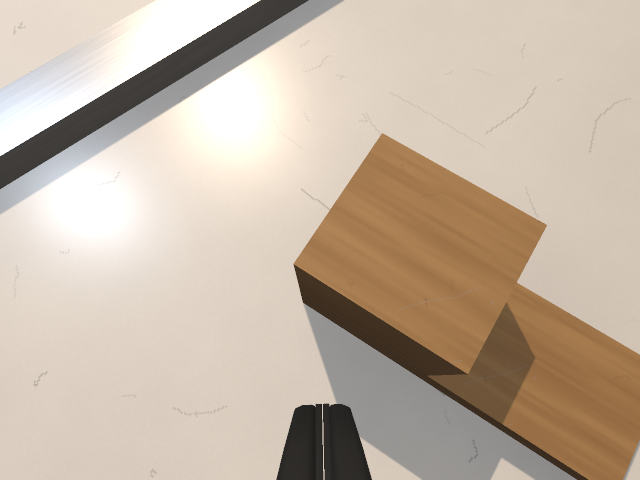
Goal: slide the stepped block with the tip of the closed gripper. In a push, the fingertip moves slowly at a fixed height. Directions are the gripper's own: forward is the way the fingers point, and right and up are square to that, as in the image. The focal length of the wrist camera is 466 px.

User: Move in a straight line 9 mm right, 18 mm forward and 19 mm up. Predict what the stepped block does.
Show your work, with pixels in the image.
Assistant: The push goes from [322, 411] to [359, 290].
In the image, it goes mostly up.
The center of mass is at [440, 300]. Projected to the push's height, it's at [448, 294].
The push's line passes left of the center of mass.
Pushing up, left of the center of mass, turns it clockwise.
Answer: It slides, and turns clockwise by about 10° (seen from above).

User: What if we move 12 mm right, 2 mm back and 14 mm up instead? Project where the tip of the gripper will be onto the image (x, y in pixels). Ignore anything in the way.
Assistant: [382, 365]
